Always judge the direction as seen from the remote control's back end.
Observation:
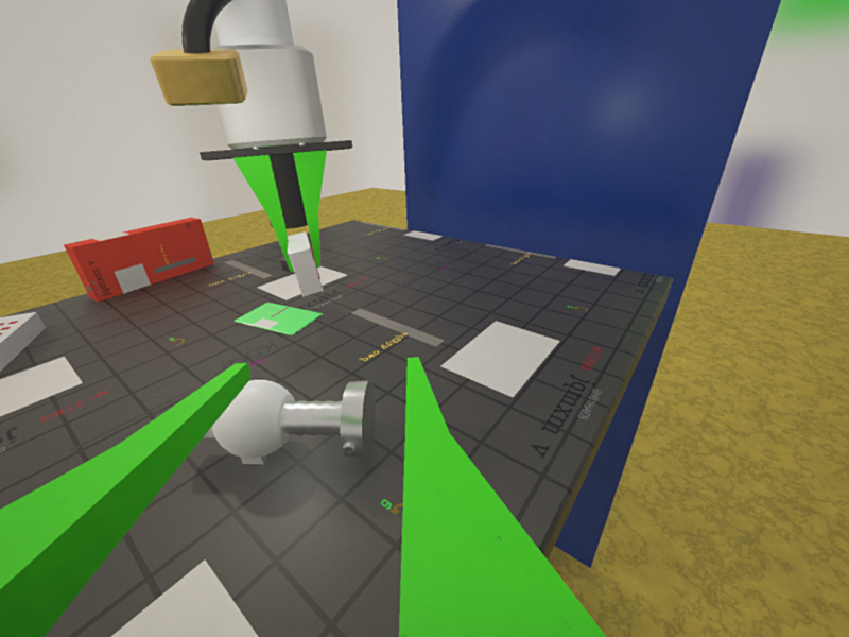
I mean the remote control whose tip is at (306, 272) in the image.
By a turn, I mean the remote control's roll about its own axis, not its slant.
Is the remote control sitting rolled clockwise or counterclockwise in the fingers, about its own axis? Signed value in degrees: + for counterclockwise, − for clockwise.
-6
